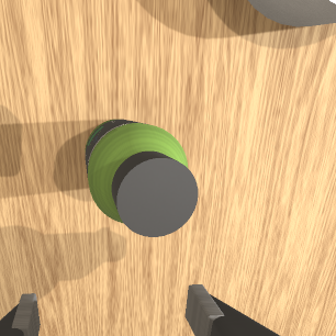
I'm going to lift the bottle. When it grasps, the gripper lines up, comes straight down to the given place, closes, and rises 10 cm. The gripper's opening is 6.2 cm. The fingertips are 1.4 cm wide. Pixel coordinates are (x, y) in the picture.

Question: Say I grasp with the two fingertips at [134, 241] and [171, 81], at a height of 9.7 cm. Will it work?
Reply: Yes
